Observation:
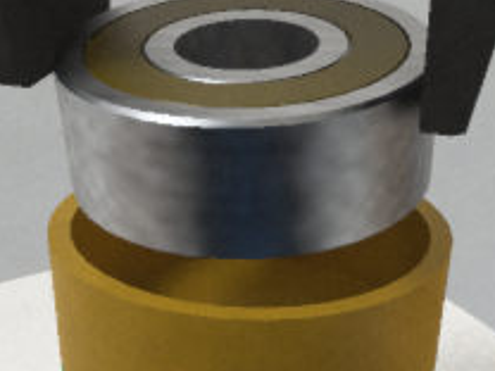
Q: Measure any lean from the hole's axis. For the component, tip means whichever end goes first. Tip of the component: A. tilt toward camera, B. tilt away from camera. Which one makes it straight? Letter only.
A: A

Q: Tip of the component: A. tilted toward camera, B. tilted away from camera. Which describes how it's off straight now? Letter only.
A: B

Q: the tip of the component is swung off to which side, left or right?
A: right

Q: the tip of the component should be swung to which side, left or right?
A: left
